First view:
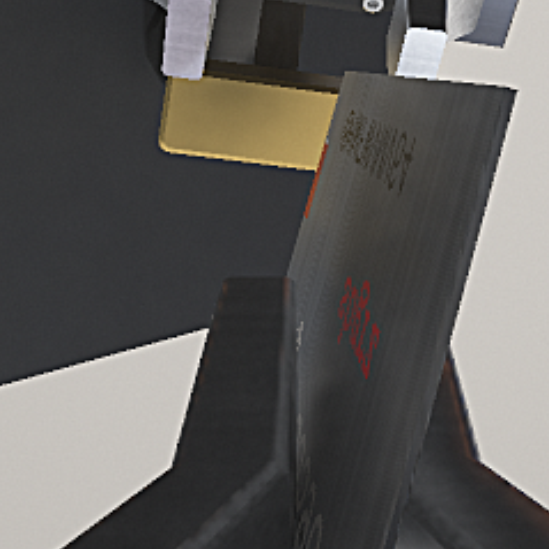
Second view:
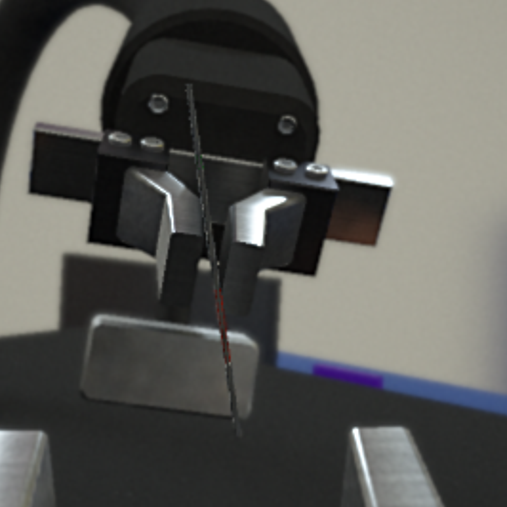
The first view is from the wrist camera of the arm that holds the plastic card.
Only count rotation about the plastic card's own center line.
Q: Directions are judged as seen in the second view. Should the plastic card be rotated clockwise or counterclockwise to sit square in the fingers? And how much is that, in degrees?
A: 16° clockwise
